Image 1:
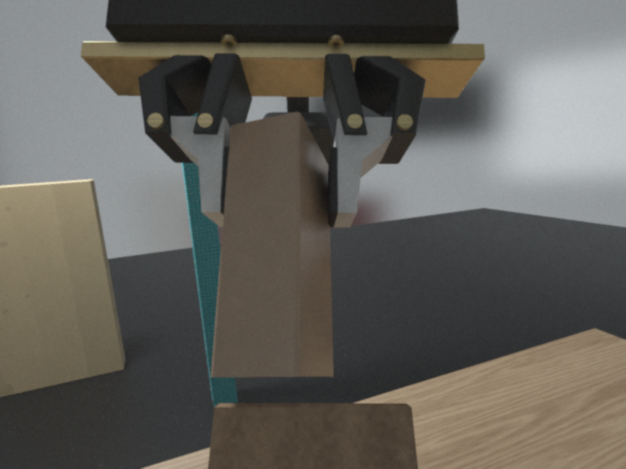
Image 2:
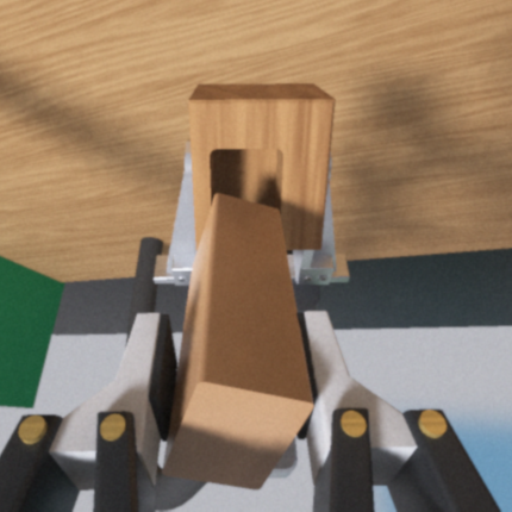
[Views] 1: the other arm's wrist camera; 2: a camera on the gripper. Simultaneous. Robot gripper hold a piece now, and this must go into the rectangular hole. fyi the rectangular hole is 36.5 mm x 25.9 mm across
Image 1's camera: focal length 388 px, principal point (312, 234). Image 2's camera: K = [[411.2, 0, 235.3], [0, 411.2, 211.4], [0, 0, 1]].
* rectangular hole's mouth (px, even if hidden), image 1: (296, 407)
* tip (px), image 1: (278, 376)
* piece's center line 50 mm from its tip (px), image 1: (282, 211)
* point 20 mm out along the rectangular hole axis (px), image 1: (297, 340)
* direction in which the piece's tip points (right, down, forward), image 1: [0.01, 0.94, -0.35]
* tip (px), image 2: (234, 240)
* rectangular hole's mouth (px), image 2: (246, 197)
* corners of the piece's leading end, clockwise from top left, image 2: (215, 192), (280, 209), (250, 282), (191, 268)
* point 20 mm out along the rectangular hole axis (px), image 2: (248, 221)
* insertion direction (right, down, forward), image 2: [-0.01, -0.41, 0.91]
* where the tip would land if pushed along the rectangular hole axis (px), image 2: (234, 231)
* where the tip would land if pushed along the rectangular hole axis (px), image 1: (277, 404)

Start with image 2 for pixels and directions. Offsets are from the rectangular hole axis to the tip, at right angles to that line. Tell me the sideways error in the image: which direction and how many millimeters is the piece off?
Left, 5 mm

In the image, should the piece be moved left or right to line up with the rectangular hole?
Right

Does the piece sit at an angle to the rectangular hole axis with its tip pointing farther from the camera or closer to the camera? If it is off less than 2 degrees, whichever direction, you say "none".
closer

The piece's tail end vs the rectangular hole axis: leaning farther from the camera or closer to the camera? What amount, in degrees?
farther, 6 degrees

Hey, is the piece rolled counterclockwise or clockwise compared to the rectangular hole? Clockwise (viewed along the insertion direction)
clockwise

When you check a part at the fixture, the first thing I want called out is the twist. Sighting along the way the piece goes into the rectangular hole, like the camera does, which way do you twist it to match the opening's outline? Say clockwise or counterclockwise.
counterclockwise

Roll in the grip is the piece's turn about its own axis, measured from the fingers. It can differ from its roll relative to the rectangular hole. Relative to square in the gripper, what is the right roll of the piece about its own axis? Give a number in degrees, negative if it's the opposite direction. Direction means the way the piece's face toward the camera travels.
17

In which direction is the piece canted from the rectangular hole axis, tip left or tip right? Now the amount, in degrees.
right, 1 degree

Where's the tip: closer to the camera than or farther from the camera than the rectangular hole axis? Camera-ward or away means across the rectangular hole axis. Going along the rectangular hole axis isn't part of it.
farther

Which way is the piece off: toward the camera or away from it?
Away from the camera, 14 mm.
